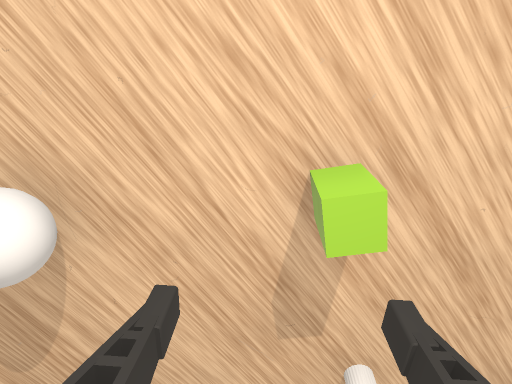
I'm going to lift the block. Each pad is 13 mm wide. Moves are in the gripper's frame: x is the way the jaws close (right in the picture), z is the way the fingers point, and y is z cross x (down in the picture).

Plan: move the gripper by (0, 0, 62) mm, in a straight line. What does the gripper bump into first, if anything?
The block

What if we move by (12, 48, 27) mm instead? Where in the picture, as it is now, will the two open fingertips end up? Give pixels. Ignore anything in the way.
(219, 335) and (369, 345)

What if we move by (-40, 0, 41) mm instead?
(125, 240) and (278, 249)

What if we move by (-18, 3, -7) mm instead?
(128, 316) and (341, 330)
